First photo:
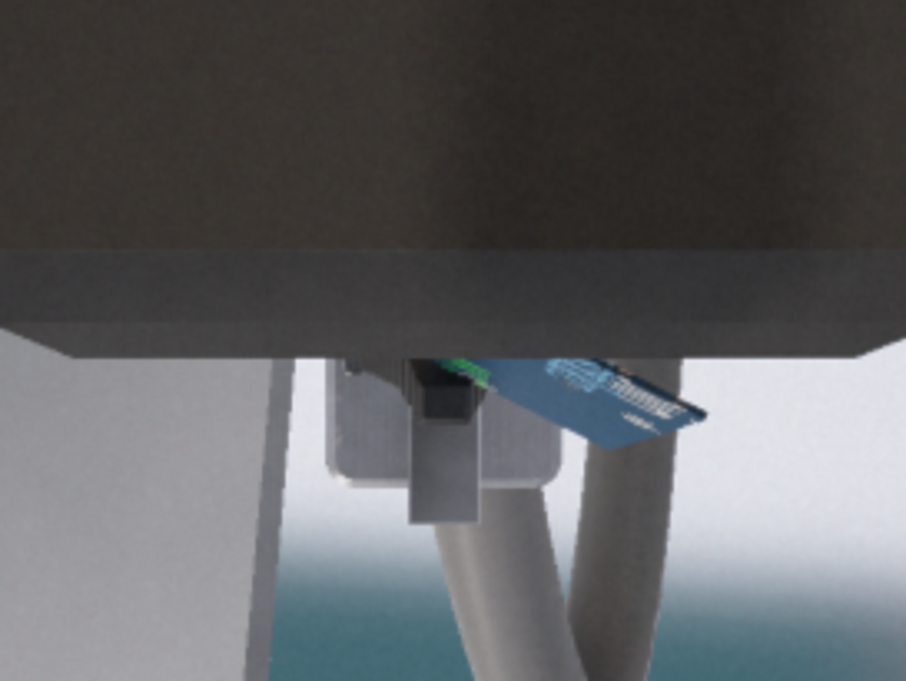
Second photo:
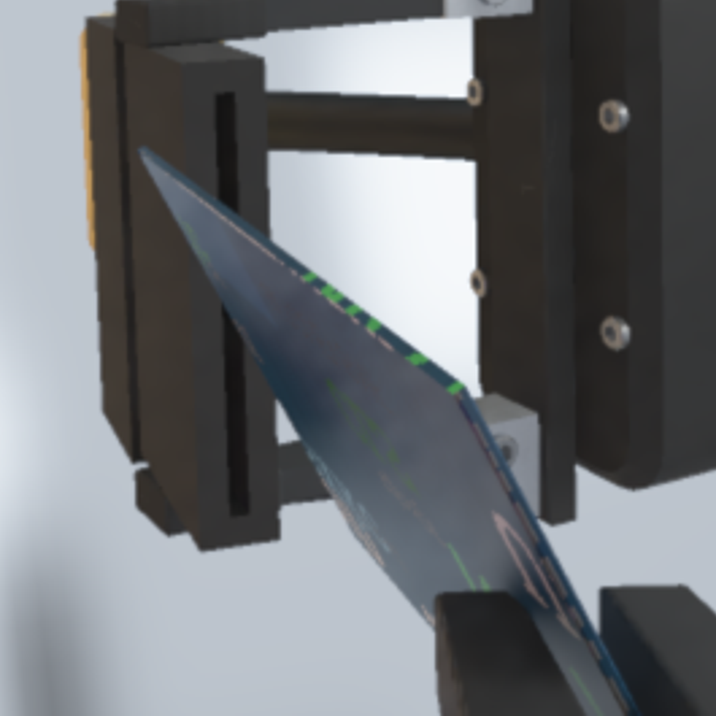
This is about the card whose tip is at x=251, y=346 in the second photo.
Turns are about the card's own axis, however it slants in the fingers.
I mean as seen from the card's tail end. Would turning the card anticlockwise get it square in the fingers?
no
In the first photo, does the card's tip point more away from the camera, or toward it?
toward
